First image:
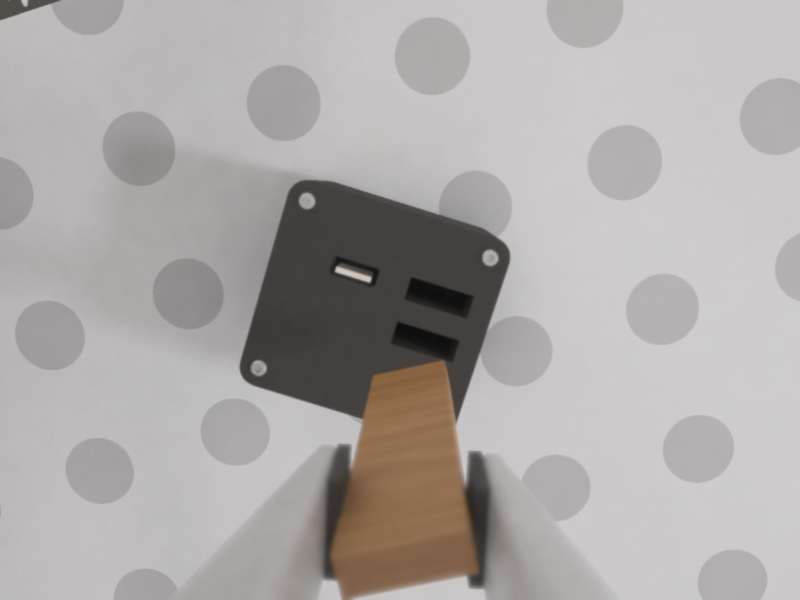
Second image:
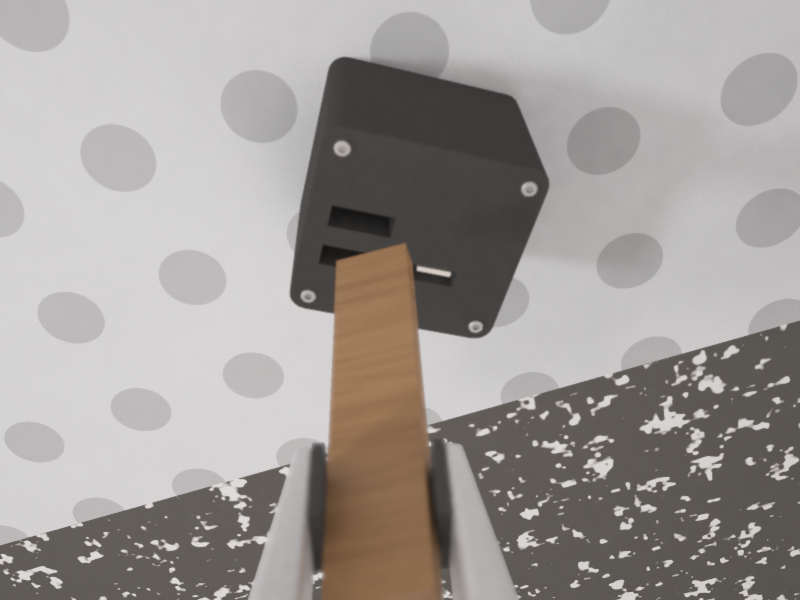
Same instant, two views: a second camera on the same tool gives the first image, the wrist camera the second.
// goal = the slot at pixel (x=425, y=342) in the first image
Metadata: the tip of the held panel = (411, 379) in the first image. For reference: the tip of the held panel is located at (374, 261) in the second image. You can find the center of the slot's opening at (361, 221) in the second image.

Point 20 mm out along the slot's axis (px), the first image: (425, 358)
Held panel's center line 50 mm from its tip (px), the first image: (408, 448)
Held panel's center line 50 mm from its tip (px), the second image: (378, 405)
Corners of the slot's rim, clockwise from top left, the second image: (331, 205), (396, 218), (390, 238), (327, 225)
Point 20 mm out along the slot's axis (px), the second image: (361, 262)
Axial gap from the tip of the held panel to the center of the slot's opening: 26 mm
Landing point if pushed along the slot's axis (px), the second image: (373, 208)
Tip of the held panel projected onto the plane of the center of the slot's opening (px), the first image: (412, 356)
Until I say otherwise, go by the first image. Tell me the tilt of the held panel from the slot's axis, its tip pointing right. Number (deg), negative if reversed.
0
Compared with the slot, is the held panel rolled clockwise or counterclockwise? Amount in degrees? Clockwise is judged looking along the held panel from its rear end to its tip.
Counterclockwise, 30 degrees
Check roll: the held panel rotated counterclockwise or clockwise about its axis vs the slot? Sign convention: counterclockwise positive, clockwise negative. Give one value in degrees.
30
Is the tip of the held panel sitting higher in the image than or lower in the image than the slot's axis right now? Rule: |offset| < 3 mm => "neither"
Lower
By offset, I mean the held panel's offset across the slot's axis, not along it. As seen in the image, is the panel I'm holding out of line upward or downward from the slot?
downward
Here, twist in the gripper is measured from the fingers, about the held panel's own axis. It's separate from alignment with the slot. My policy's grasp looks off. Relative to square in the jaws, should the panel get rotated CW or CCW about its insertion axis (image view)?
CW
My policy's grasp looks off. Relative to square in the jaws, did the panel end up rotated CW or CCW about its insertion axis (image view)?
CCW
